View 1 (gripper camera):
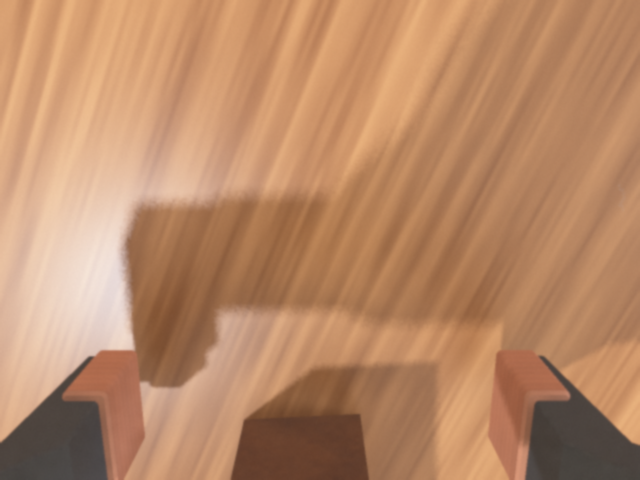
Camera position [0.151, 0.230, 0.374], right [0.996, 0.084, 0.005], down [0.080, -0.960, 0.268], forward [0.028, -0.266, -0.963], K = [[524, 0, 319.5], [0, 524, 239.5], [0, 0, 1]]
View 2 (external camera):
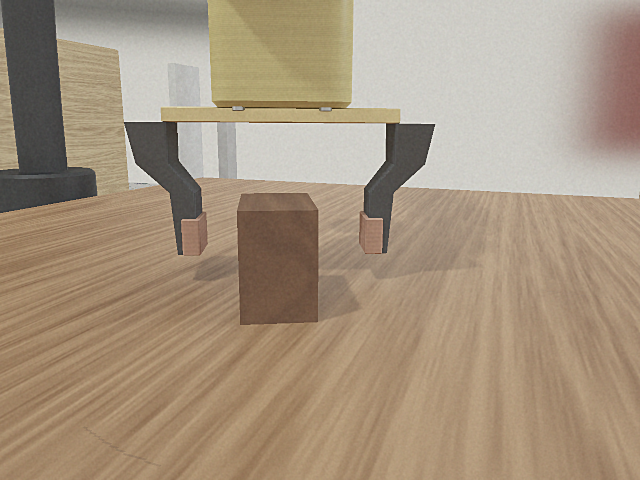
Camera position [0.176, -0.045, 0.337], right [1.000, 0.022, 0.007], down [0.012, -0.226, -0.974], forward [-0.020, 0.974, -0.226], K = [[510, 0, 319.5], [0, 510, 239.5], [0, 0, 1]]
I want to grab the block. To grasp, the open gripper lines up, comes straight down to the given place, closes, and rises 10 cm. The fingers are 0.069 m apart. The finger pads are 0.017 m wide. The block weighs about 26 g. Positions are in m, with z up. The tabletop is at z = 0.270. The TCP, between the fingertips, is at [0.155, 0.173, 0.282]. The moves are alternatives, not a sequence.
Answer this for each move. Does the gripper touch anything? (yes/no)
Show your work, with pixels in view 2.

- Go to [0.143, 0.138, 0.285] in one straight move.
Path of the gripper's tip: [283, 249] to [242, 263]
Height above the table: 0.012 m to 0.015 m
Nothing is in the way.
Answer: no

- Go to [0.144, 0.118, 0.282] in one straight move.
Path of the gripper's tip: [283, 249] to [236, 288]
Height above the table: 0.012 m to 0.012 m
Nothing is in the way.
Answer: no
